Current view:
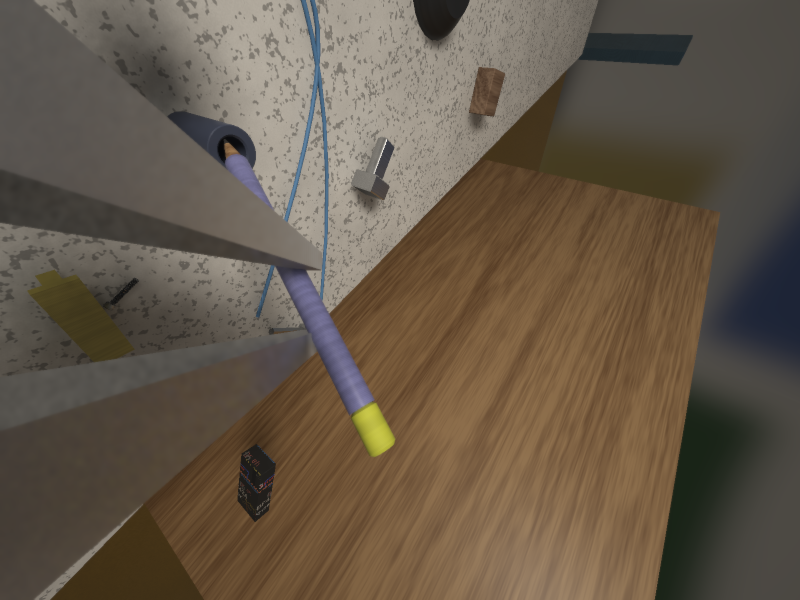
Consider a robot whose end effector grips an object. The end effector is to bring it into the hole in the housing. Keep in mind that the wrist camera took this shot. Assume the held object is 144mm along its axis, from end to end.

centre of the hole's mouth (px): (233, 152)
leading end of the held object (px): (224, 140)
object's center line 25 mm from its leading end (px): (245, 179)
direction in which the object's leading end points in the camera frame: [-0.51, -0.82, 0.27]

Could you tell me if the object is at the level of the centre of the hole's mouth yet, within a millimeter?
yes
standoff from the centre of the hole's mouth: 0.4 mm
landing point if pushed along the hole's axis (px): (224, 139)

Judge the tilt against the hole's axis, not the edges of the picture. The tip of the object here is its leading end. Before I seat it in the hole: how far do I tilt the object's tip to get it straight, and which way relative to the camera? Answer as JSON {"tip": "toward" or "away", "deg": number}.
{"tip": "toward", "deg": 4.6}

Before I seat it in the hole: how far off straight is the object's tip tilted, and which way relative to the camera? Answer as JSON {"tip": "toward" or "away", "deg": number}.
{"tip": "away", "deg": 4.6}

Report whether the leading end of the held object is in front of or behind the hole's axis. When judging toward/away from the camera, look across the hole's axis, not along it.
in front

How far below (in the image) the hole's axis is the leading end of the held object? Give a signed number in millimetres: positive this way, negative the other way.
-4.0

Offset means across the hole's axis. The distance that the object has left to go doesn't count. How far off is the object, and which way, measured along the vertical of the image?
4.0 mm toward the top

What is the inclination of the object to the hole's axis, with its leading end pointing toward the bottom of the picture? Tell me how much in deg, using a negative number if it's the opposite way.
-30.3

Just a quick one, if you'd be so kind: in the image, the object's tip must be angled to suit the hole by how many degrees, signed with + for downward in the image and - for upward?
+30.3°
